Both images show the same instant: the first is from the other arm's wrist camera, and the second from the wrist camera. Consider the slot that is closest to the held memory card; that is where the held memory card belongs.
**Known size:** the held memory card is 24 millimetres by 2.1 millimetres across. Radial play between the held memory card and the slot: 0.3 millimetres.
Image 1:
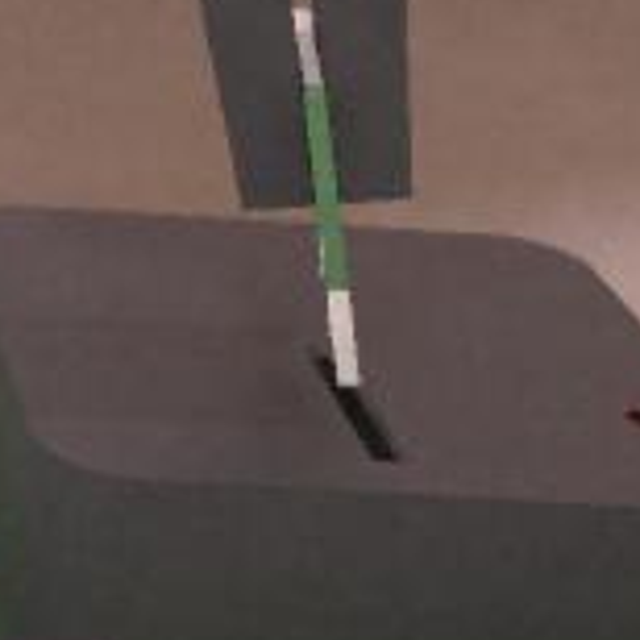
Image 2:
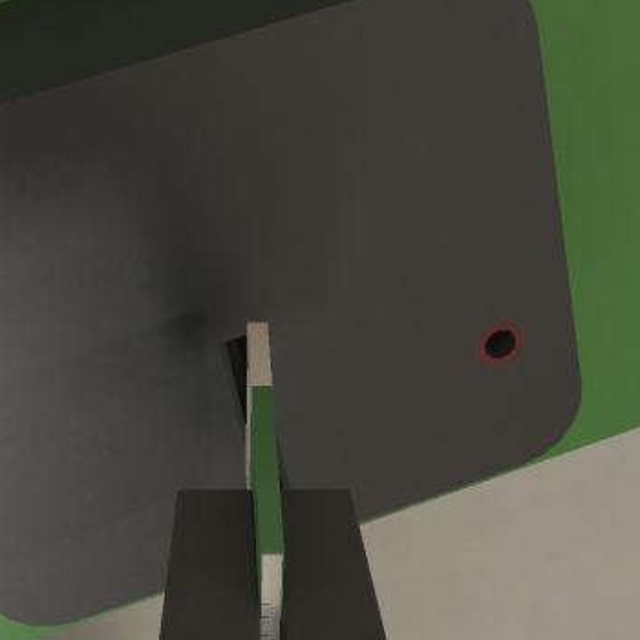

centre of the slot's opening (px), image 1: (355, 402)
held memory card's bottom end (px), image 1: (341, 333)
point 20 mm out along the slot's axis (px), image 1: (378, 221)
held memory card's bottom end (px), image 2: (255, 409)
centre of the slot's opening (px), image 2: (257, 425)
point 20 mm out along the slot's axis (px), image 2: (308, 549)
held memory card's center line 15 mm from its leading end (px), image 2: (261, 510)
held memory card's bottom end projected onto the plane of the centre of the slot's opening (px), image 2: (245, 383)
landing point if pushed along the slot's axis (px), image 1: (335, 374)

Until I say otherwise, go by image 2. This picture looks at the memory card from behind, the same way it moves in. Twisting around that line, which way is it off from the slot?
Clockwise.

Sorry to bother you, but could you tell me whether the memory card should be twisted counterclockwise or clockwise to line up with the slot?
Counterclockwise

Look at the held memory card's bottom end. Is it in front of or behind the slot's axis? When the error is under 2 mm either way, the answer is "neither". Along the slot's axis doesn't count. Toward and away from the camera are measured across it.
in front

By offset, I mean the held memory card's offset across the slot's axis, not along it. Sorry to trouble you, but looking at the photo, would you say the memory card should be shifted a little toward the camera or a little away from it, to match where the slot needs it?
away

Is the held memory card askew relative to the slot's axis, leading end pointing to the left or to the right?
right

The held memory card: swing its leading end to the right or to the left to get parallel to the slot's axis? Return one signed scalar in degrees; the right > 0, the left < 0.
-13

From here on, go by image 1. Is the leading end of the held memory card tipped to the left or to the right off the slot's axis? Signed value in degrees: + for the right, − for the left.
12

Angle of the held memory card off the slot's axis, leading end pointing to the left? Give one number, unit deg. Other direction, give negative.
-12

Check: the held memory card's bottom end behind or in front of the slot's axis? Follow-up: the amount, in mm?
6.0 mm behind

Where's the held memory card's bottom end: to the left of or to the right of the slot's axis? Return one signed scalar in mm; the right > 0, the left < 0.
-2.3
